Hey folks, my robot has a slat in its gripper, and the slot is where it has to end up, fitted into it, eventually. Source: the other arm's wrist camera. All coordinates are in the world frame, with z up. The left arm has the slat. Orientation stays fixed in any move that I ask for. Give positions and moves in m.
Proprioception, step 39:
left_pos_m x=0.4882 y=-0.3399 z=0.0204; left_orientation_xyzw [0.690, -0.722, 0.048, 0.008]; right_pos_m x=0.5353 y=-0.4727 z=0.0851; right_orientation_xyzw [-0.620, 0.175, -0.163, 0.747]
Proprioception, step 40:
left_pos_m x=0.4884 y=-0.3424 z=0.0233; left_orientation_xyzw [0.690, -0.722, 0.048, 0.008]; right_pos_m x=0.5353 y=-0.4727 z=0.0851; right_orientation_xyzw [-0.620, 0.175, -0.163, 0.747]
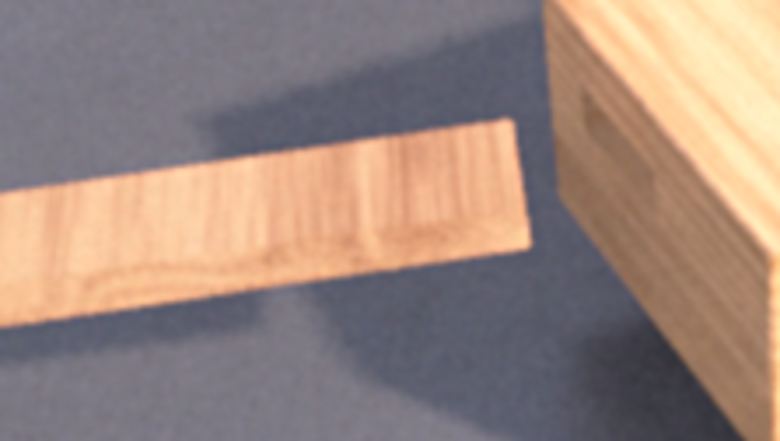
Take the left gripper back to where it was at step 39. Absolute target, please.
x=0.4882 y=-0.3399 z=0.0204
